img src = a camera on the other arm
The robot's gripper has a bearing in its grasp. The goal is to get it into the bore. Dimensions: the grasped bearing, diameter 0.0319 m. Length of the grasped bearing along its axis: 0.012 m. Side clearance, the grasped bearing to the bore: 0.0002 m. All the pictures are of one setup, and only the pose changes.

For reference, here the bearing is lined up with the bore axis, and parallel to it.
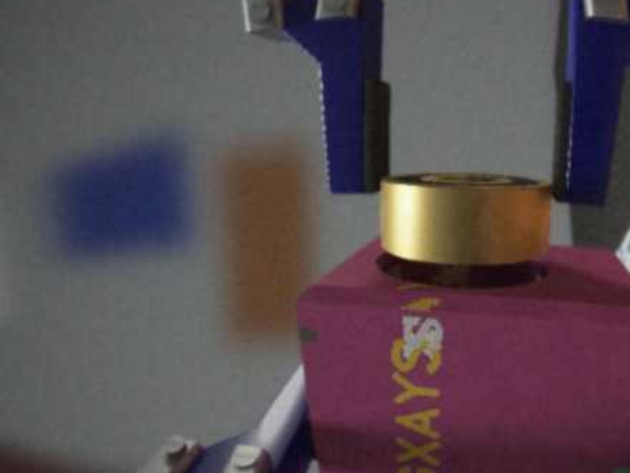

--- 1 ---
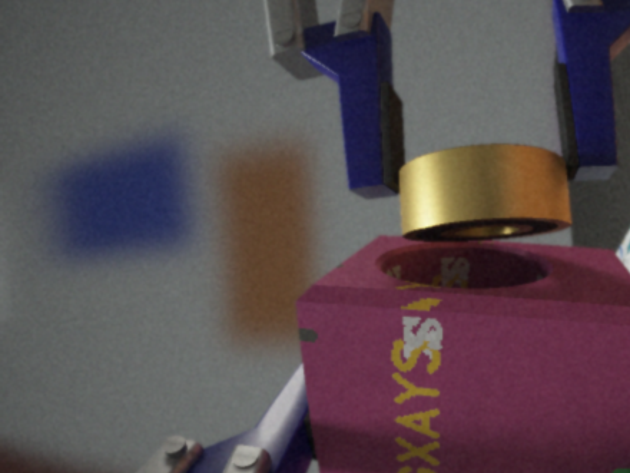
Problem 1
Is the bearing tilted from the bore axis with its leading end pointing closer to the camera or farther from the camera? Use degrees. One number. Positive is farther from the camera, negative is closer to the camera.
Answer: -19
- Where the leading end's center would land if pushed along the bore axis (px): [485, 262]

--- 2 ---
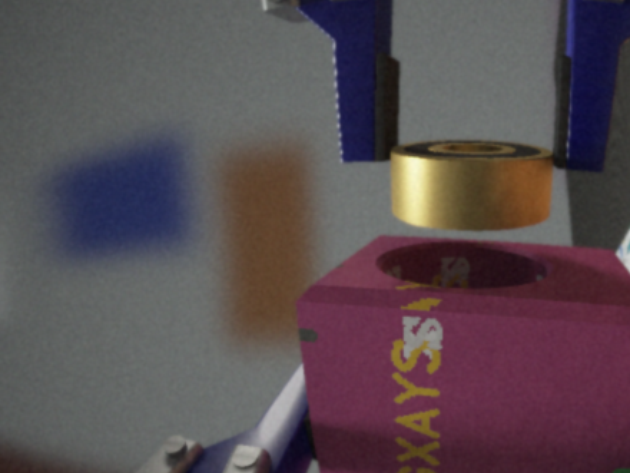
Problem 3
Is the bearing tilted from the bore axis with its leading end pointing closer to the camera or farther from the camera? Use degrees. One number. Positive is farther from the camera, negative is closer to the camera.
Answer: 6
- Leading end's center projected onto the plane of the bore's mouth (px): [469, 252]

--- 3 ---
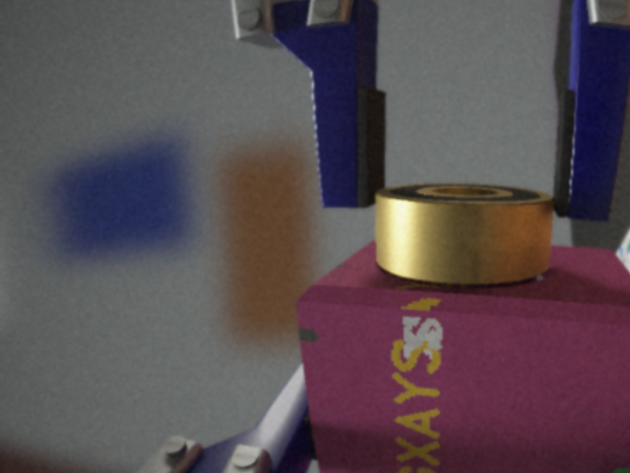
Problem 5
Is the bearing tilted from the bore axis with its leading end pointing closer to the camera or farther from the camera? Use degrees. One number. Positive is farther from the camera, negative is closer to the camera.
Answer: 0
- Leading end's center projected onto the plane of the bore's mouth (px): [462, 266]

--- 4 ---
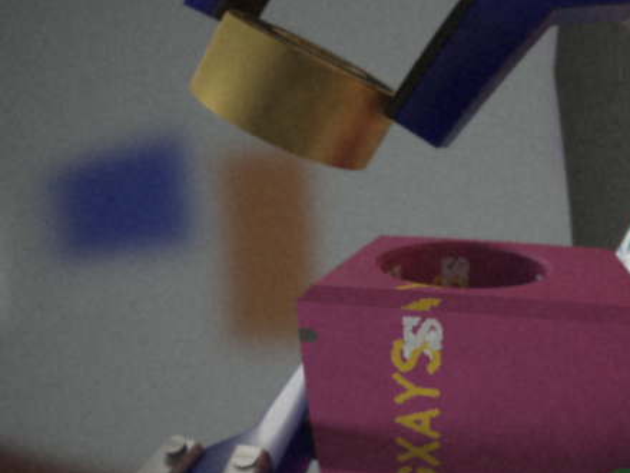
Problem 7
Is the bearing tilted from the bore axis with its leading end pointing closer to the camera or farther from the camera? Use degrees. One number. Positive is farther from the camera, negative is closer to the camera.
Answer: 10
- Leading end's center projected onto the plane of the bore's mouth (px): [289, 282]

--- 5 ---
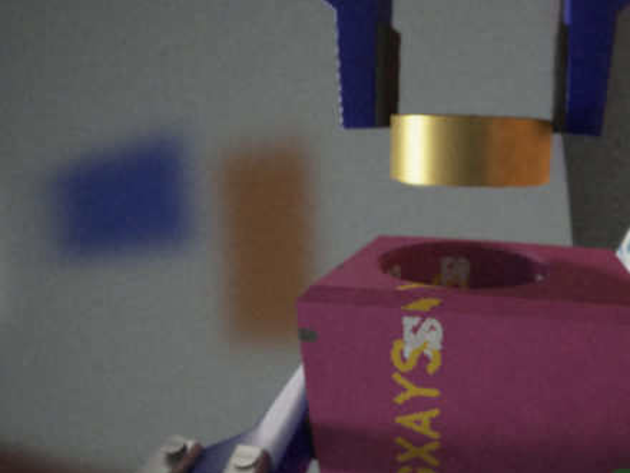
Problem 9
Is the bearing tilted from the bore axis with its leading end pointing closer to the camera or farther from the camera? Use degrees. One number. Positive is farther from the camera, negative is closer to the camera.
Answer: 2
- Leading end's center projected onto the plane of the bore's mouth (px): [467, 251]

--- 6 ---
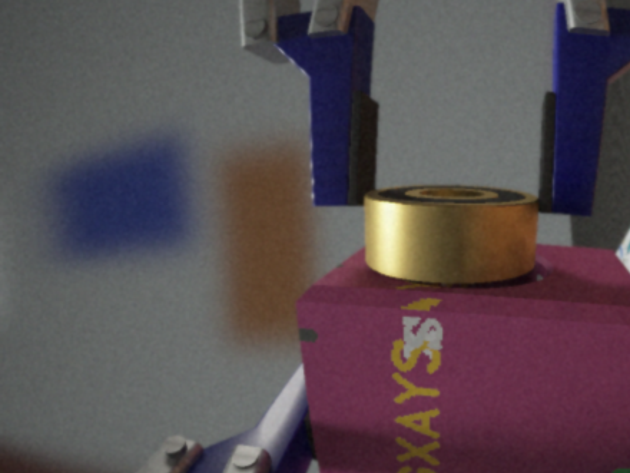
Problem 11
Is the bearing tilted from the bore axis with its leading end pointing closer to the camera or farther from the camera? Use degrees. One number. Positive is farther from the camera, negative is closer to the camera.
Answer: 0
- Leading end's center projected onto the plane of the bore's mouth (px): [450, 262]

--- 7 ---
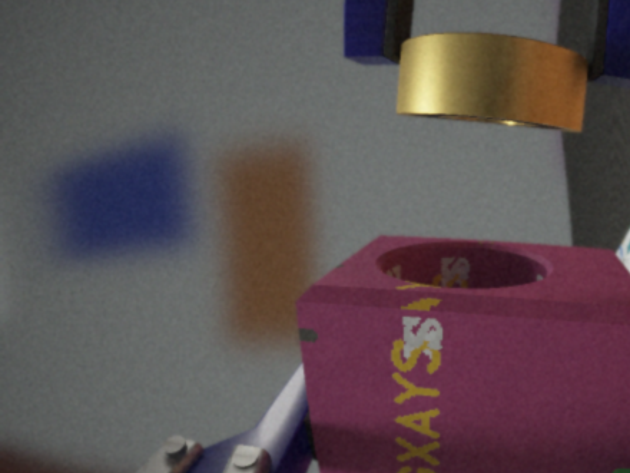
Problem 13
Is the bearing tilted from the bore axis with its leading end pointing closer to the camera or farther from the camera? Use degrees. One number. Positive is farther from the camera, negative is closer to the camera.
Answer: 0
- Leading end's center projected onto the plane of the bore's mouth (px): [482, 268]
